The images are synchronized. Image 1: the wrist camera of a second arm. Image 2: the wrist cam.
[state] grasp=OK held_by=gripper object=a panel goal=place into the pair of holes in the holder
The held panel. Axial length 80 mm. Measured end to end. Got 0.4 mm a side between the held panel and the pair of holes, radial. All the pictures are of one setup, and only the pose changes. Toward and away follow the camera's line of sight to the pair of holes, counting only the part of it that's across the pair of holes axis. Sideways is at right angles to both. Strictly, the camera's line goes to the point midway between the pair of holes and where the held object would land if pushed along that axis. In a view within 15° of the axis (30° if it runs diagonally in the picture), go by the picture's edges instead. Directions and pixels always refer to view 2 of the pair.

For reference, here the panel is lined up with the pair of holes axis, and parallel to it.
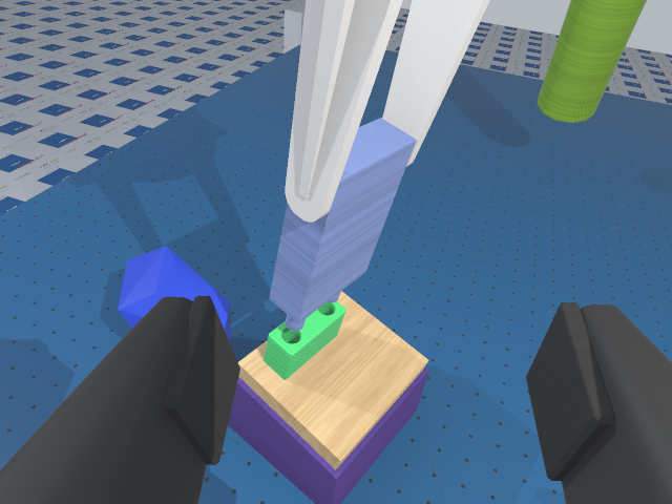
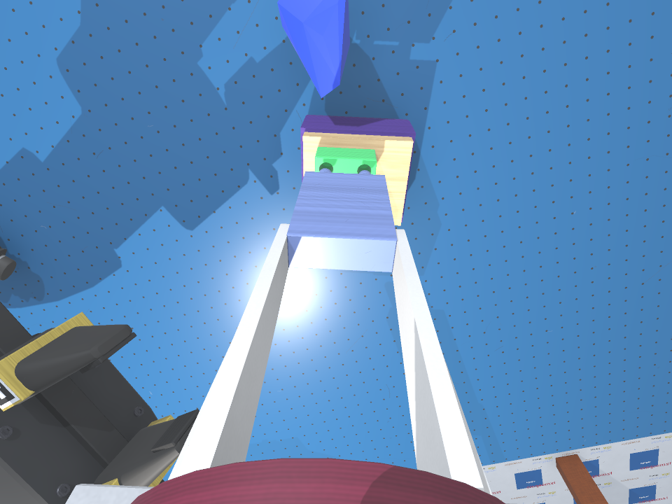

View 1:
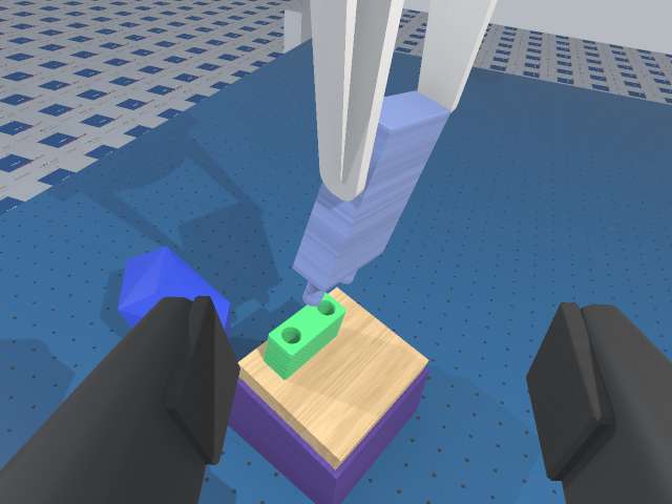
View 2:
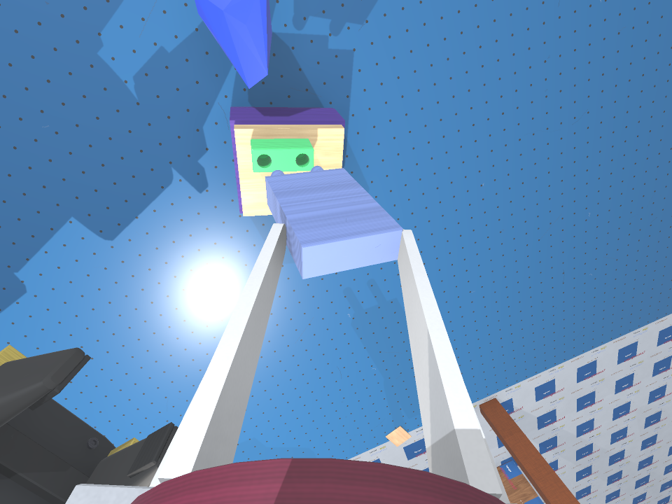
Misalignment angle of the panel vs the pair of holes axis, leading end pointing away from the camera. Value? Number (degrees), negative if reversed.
-2.6
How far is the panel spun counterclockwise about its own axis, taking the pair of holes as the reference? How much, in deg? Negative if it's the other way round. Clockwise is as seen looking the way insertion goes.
1.2
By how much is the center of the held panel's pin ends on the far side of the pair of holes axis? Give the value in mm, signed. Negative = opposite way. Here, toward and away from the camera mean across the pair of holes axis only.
2
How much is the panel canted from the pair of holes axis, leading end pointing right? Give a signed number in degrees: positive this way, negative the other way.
-7.8
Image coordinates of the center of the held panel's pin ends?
(297, 173)
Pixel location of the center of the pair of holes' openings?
(283, 160)

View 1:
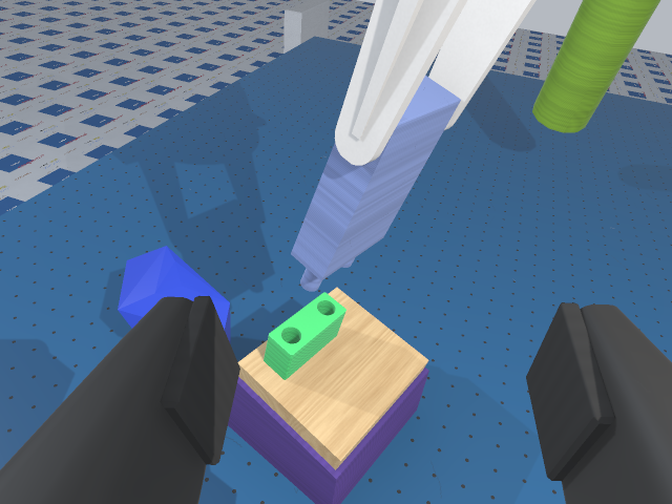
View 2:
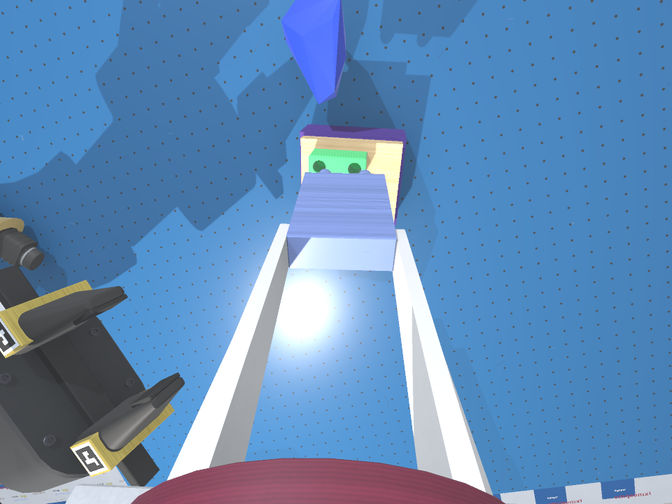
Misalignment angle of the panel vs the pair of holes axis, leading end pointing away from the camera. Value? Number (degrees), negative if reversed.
-3.3
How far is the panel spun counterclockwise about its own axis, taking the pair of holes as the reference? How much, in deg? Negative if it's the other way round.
1.0
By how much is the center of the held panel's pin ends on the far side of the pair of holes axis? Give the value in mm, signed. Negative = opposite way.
-5
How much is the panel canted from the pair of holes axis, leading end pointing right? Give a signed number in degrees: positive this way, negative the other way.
-6.0
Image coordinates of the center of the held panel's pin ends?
(345, 175)
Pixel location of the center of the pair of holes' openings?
(336, 168)
